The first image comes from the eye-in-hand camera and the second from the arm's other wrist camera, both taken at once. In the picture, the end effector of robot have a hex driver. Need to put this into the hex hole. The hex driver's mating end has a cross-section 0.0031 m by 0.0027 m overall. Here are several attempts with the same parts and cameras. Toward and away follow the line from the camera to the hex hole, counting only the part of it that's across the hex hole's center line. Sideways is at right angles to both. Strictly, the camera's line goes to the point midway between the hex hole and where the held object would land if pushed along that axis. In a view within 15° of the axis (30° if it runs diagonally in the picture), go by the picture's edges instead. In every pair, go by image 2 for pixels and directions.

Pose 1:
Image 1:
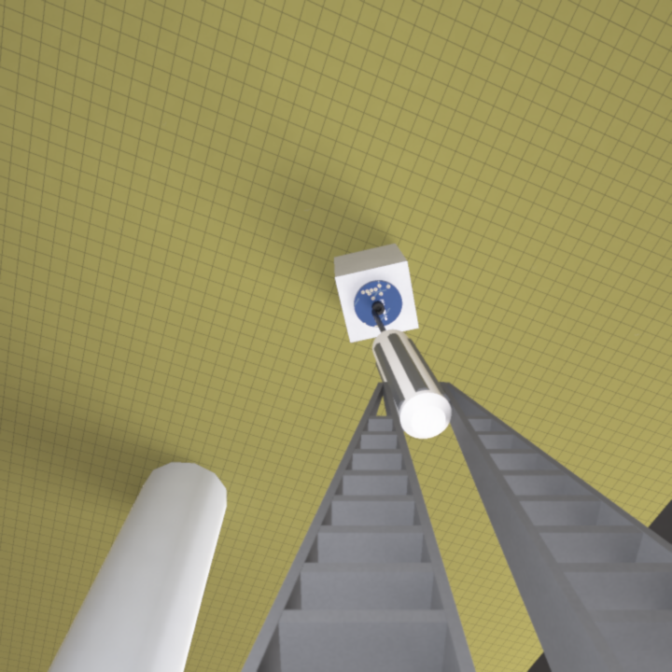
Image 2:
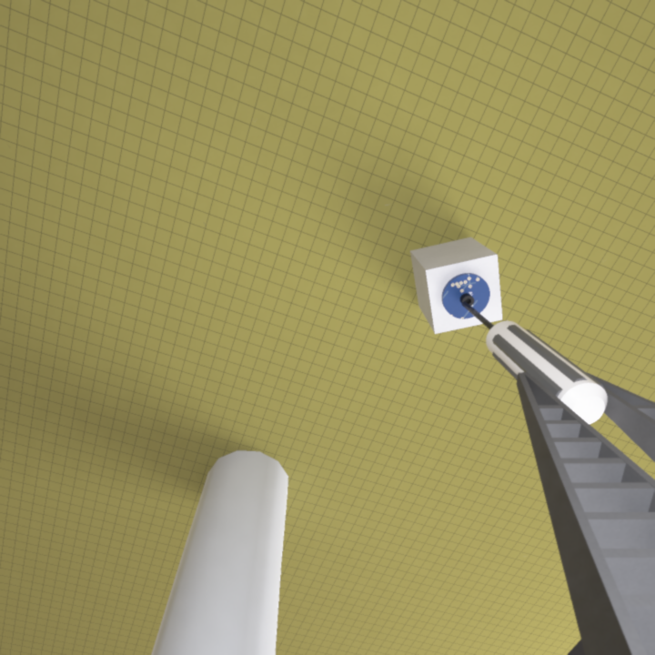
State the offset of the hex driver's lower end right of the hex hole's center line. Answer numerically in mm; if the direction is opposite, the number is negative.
-2.8

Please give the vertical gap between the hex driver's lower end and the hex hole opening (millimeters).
1.8

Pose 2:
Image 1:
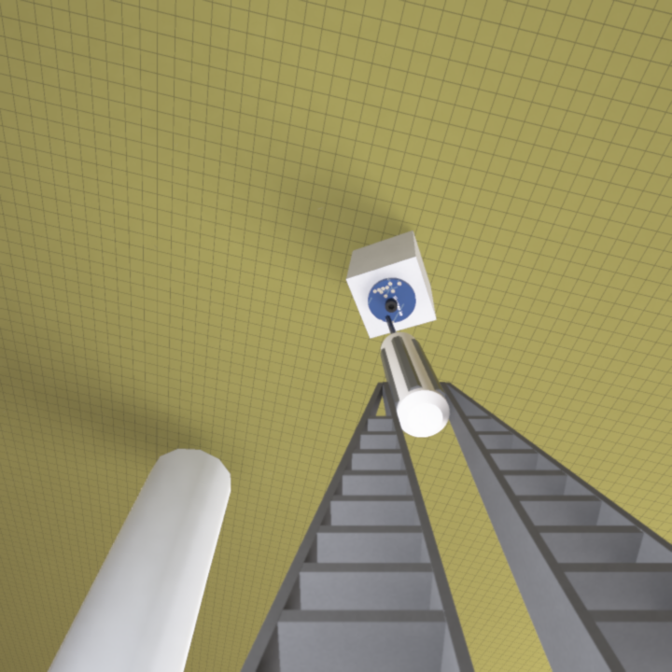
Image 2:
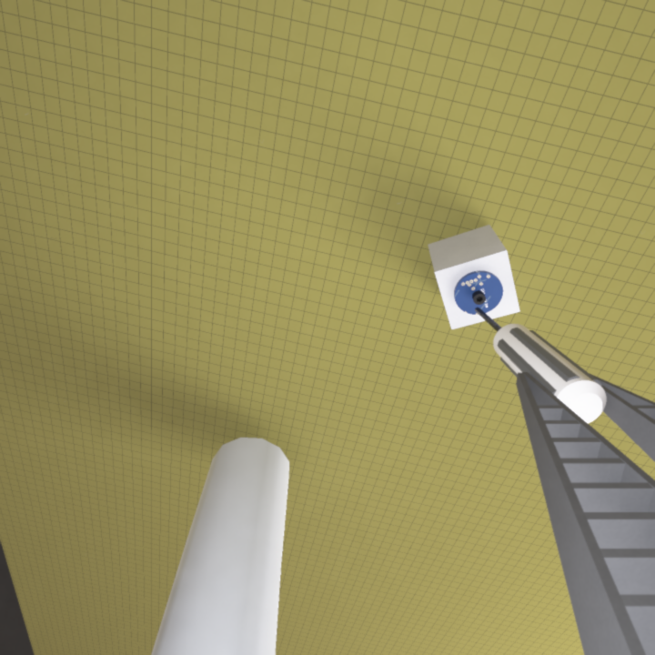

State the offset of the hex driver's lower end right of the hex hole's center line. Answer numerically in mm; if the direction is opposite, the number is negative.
-3.2

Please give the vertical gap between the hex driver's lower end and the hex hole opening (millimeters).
5.6
